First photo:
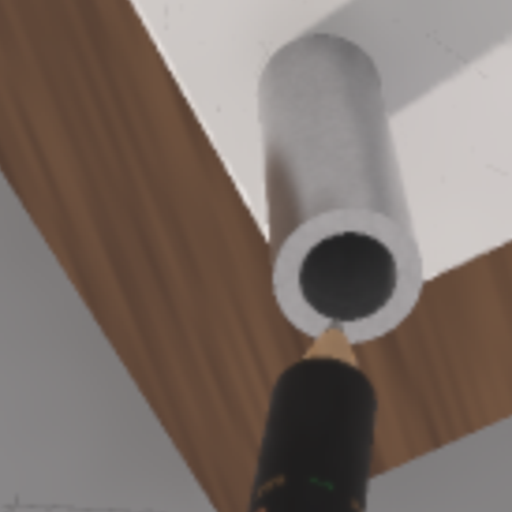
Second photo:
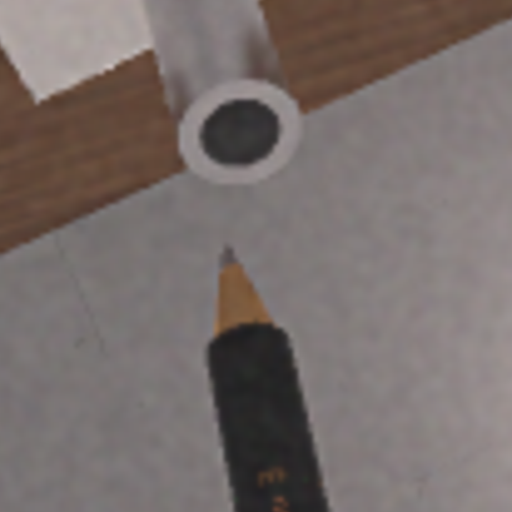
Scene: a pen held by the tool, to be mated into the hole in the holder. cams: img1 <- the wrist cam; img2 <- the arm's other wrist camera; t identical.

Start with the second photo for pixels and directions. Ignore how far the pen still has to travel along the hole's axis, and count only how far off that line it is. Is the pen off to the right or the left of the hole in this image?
The left

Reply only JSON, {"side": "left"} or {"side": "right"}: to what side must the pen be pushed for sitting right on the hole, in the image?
{"side": "right"}

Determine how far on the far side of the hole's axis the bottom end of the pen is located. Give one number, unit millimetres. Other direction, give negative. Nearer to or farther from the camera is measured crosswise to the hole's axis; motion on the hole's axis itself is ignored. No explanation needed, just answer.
1

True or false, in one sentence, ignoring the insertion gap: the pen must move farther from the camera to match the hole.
False, it must not move farther from the camera.

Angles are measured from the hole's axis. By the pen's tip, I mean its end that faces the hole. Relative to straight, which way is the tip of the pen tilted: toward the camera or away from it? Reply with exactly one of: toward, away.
toward

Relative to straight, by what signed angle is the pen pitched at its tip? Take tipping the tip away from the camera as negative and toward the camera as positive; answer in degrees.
+7°

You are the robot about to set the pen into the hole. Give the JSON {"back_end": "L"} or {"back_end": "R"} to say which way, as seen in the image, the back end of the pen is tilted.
{"back_end": "L"}

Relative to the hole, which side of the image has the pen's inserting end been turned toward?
Right
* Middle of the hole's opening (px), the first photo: (348, 277)
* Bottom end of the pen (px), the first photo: (336, 323)
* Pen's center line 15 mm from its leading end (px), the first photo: (322, 409)
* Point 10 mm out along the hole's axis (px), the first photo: (356, 326)
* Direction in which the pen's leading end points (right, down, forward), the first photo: [0.14, -0.53, 0.84]
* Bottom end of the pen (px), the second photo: (227, 248)
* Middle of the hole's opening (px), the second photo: (240, 133)
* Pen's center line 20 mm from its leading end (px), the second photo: (258, 397)
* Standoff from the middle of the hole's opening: 18 mm
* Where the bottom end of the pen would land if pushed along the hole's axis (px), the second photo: (200, 152)
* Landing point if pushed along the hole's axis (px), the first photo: (323, 235)

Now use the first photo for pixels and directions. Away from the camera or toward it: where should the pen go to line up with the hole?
Away from it

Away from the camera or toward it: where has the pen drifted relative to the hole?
Toward it
